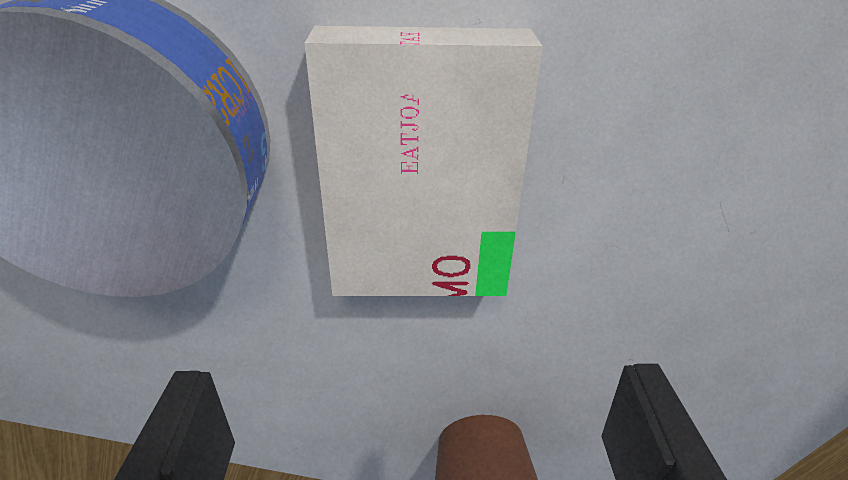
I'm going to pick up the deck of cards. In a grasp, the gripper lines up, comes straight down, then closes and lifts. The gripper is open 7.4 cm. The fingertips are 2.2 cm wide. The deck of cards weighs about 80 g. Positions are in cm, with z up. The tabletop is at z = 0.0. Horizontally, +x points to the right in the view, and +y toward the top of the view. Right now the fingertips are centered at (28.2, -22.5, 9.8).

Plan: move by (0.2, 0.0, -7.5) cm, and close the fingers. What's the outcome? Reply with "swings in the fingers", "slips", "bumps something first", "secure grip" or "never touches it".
never touches it

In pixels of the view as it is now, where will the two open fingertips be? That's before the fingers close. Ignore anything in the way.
(300, 199) and (542, 196)

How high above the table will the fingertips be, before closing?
2.3 cm

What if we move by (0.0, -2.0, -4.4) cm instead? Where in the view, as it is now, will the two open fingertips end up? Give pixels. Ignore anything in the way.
(286, 320) and (549, 316)

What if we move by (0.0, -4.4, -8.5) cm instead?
(316, 288) and (516, 286)

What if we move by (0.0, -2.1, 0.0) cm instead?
(245, 468) and (591, 462)

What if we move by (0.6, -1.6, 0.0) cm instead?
(271, 456) and (624, 450)

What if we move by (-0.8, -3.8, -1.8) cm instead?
(246, 442) and (530, 437)

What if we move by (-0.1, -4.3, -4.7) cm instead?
(294, 365) and (532, 361)

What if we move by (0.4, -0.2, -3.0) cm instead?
(276, 306) and (586, 302)
